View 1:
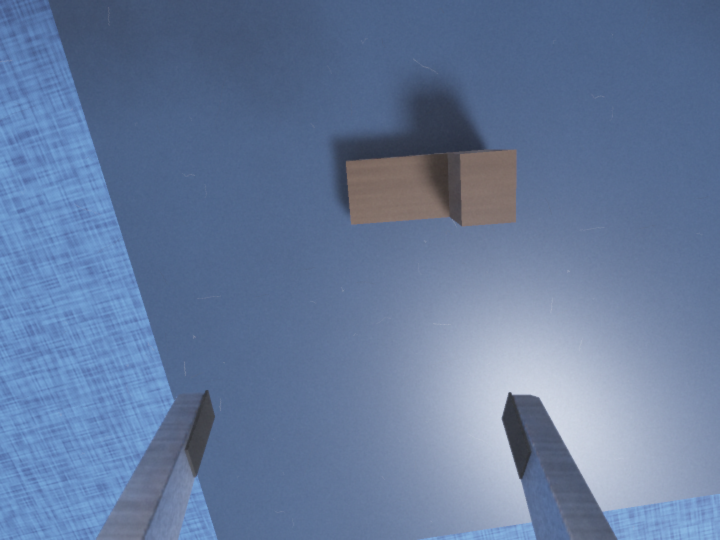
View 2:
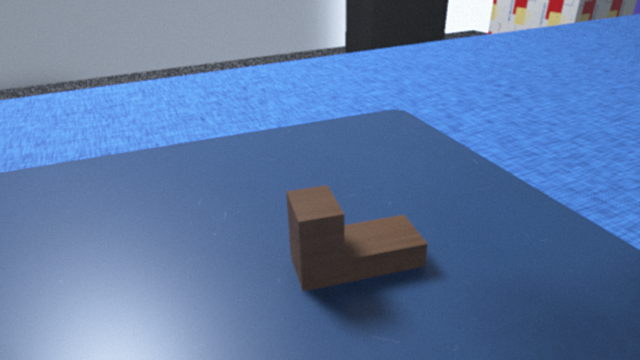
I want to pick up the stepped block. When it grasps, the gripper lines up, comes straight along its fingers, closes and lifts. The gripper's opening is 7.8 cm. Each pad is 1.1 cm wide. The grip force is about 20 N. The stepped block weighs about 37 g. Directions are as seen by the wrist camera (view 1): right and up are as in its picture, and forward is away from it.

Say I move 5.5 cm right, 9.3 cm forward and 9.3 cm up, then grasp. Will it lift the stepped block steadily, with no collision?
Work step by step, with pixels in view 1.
Open fingertips: [394, 146] and [562, 147]
Their height above the table: 3.0 cm
Way in: clear.
The fingers overlap it by 2.0 cm from their tips.
Width at the pads: 2.4 cm
Once gripped, the pads press on it head-on.
Weight: about 37 g
Center of mass: [441, 186]
The pads can hold that.
Answer: Yes

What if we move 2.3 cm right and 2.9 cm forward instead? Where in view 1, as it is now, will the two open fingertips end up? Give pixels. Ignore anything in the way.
[309, 376] and [546, 378]

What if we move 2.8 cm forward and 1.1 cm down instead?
[239, 412] and [478, 413]

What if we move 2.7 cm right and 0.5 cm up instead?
[314, 385] and [607, 387]

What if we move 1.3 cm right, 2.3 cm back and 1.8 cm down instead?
[239, 515] and [597, 517]

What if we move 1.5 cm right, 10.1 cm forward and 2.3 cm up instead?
[309, 295] and [472, 297]

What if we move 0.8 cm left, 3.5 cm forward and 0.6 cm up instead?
[221, 358] and [450, 359]

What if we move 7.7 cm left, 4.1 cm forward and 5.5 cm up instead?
[31, 215] and [251, 217]

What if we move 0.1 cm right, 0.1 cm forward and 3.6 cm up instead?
[218, 267] and [509, 268]
